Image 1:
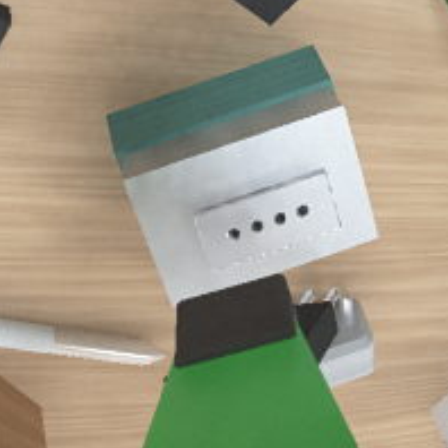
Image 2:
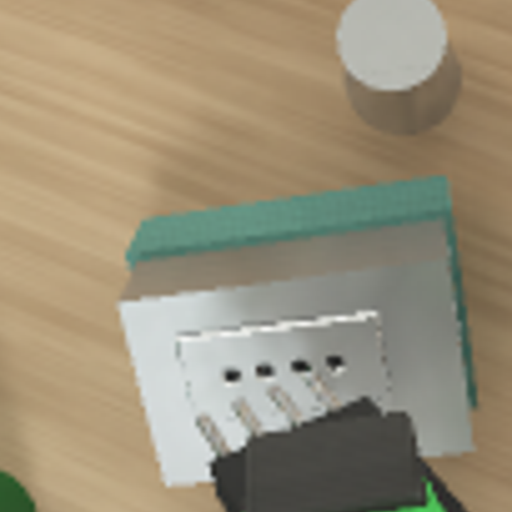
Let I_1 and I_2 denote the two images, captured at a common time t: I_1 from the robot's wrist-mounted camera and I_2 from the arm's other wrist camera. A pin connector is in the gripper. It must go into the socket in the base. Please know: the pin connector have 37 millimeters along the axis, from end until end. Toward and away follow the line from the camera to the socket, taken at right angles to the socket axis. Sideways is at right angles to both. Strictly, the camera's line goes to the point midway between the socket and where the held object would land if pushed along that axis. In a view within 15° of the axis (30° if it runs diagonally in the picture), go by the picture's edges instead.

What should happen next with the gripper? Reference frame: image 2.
Swing the pin connector's rear end 29° left, pivoting on its leading end. Shift the pin connector 2.9 mm right and 6.6 mm away from the camera. Then slide it straight in.
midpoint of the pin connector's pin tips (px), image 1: (299, 296)
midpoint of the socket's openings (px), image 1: (268, 223)
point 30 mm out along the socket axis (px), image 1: (296, 291)
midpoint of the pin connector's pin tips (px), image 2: (256, 397)
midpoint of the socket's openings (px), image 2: (283, 370)
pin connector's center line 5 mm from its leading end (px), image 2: (272, 419)
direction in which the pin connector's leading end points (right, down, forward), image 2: [-0.38, -0.44, 0.81]
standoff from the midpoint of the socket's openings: 20.2 mm
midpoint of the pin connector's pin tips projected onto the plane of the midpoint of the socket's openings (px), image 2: (270, 327)
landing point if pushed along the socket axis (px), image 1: (280, 250)
